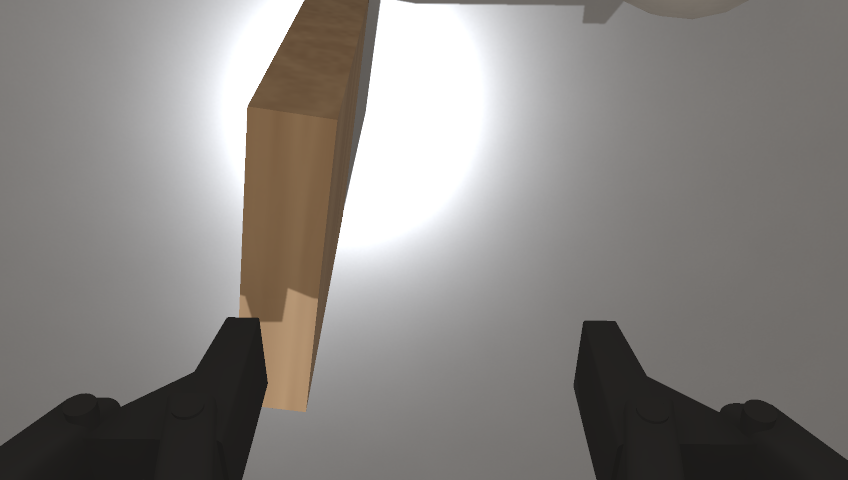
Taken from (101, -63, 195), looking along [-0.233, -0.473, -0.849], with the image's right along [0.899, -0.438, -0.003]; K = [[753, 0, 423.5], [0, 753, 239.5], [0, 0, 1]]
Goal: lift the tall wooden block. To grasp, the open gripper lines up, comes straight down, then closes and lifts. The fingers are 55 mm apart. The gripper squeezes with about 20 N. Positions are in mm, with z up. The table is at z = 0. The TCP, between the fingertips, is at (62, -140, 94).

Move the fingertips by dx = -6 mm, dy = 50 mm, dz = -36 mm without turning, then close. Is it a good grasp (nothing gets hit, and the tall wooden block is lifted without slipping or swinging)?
Yes

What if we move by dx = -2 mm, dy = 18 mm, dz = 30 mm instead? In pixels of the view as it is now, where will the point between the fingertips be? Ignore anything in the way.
(347, 413)

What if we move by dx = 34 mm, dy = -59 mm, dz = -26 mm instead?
(667, 407)

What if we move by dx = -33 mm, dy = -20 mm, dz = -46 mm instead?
(337, 331)

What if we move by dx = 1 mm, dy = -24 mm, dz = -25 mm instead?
(473, 350)

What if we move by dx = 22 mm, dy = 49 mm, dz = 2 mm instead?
(408, 54)

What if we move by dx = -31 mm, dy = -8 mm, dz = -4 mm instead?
(295, 424)
